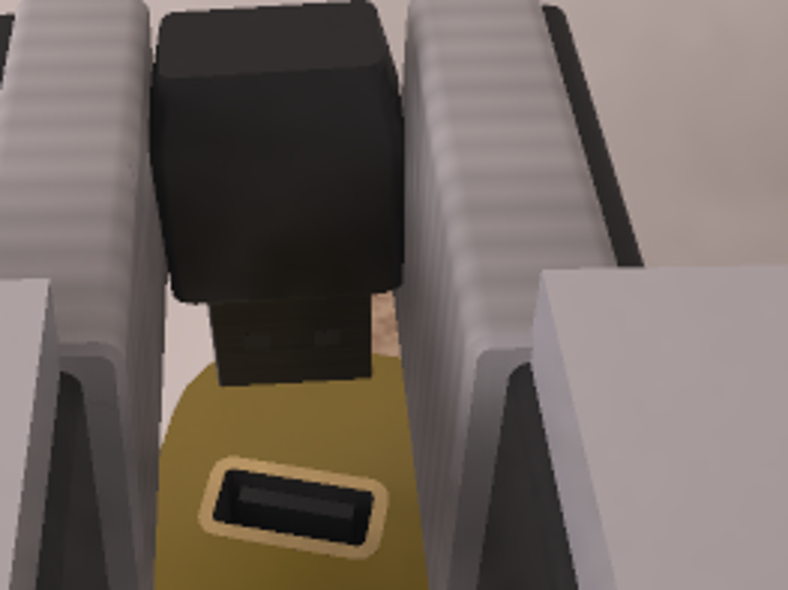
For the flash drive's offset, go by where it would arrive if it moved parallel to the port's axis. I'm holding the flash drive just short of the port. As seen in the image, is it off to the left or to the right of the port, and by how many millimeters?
To the right, 1.1 mm

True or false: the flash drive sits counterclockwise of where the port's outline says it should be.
True.

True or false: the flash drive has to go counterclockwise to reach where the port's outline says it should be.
False.

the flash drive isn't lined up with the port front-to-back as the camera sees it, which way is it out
back, away from the camera

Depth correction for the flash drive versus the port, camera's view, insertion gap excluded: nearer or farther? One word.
nearer

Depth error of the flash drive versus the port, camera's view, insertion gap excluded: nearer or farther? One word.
farther
